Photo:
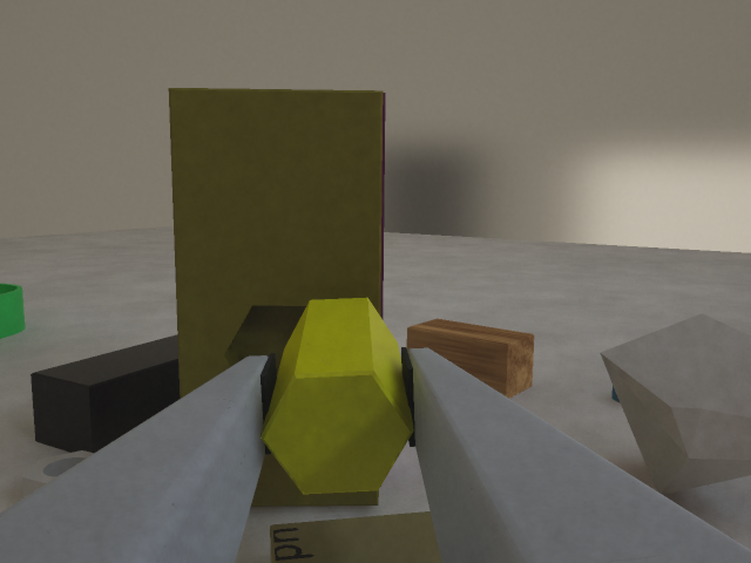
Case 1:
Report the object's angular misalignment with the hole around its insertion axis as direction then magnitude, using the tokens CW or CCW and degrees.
CCW 3
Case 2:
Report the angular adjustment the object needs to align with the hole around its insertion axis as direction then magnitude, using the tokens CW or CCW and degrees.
CW 3
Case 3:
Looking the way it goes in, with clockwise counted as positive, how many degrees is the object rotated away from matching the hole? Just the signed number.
-3
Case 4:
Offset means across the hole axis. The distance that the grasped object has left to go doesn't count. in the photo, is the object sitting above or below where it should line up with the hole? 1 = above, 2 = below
1
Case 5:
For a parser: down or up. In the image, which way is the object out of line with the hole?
up
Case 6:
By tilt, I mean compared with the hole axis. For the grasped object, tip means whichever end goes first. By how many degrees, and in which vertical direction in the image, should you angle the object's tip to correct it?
6° down
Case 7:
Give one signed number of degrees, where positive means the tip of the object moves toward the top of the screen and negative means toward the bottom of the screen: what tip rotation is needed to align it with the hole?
-6
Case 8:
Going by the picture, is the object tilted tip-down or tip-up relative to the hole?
tip-up
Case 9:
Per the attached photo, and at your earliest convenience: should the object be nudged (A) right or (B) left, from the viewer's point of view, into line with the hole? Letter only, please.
B
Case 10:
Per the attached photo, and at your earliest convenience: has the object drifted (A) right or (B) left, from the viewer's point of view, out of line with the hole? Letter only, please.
A
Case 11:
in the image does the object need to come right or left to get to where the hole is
left
